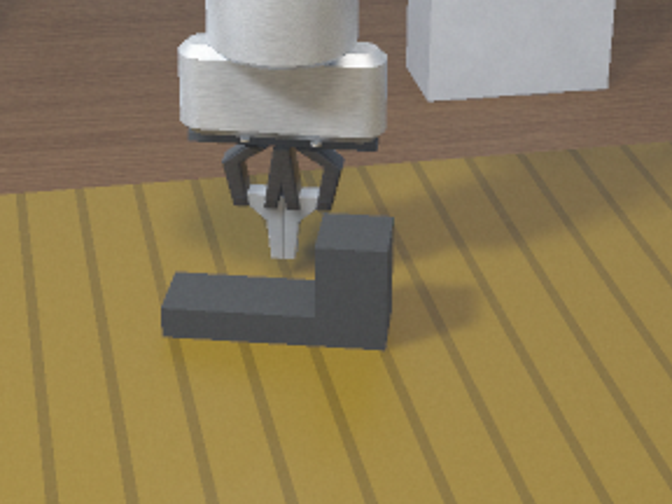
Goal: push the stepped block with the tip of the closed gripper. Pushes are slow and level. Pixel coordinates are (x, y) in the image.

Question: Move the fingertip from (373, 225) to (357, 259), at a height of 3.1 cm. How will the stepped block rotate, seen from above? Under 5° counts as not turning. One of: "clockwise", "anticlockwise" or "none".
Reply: clockwise
